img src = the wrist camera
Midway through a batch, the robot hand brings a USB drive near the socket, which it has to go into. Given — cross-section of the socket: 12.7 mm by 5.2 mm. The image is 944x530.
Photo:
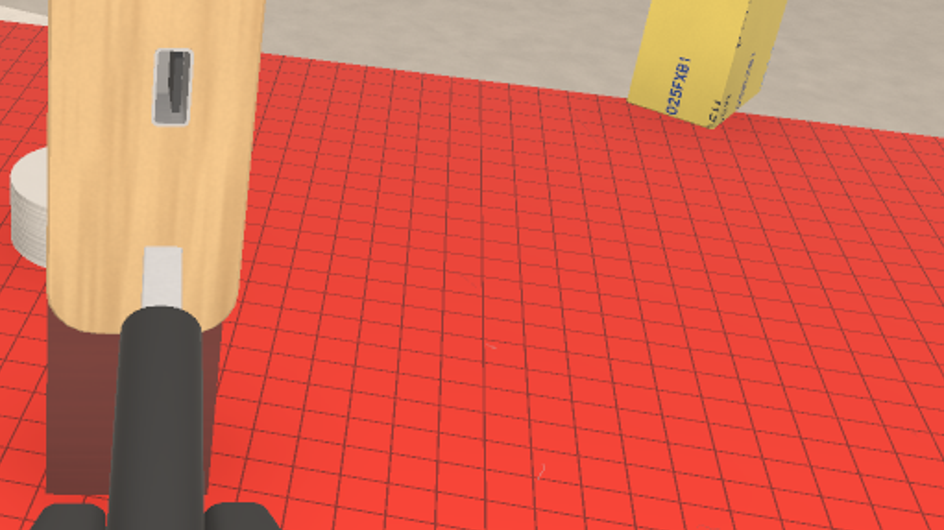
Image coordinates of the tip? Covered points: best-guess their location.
x=163, y=285

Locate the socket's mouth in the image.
x=172, y=87

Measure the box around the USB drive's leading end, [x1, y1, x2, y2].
[144, 245, 182, 324]

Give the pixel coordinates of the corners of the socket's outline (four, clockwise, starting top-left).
x=158, y=50, x=190, y=51, x=186, y=123, x=154, y=123

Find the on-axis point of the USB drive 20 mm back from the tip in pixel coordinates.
x=159, y=402

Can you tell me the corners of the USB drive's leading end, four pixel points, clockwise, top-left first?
x=144, y=245, x=182, y=245, x=181, y=324, x=144, y=324

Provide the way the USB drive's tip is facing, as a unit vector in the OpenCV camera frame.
[0.02, -0.58, 0.82]

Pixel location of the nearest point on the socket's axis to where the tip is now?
x=201, y=297

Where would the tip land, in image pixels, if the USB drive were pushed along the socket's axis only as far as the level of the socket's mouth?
x=143, y=78

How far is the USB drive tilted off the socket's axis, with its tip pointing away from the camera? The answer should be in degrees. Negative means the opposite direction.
-5.3

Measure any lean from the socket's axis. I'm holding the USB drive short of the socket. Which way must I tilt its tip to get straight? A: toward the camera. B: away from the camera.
B

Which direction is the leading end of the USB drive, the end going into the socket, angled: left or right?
right

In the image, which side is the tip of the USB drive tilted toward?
Right

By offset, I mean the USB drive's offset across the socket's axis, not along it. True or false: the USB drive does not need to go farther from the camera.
False

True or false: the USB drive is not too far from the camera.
True

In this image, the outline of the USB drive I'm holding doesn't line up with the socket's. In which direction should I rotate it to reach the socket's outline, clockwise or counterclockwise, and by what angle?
Clockwise, 3.1°.

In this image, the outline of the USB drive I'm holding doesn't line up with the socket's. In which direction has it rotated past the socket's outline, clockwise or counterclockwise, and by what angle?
Counterclockwise, 3.1°.
